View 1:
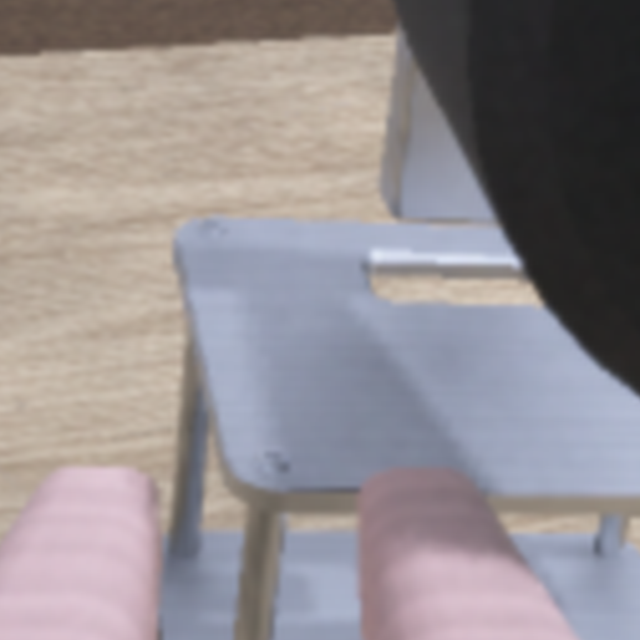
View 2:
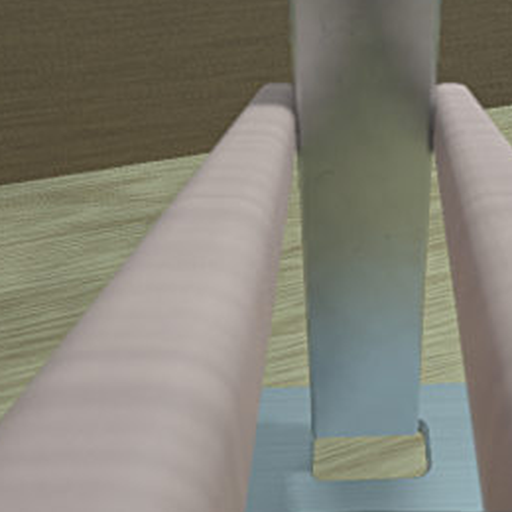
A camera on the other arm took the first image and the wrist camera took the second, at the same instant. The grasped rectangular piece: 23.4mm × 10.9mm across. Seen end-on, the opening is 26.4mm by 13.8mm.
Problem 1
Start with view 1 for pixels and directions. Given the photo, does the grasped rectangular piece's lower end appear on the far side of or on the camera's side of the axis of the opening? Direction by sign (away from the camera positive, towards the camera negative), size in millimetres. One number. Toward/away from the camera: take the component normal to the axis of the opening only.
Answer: -0.4
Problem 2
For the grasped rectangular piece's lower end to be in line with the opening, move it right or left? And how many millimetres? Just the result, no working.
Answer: right, 1.1 mm
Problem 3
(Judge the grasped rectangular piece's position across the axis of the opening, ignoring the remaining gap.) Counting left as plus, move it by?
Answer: -1.1 mm
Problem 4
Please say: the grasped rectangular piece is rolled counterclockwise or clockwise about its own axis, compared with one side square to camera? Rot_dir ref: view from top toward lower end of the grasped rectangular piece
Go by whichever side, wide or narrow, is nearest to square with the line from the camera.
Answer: counterclockwise
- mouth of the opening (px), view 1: (462, 278)
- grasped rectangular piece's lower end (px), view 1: (464, 210)
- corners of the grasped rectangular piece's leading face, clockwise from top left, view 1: (385, 195), (530, 200), (544, 226), (396, 221)
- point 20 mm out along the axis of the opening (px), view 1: (482, 147)
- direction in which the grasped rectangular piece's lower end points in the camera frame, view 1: [-0.13, 0.84, 0.52]
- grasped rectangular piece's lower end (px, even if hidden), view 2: (365, 418)
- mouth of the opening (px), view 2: (370, 447)
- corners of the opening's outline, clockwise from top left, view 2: (315, 423), (424, 420), (428, 473), (311, 477)
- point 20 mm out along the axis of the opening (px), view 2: (370, 389)
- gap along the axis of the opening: 10.5 mm
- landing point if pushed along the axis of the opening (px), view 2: (365, 448)
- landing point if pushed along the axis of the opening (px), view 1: (454, 278)
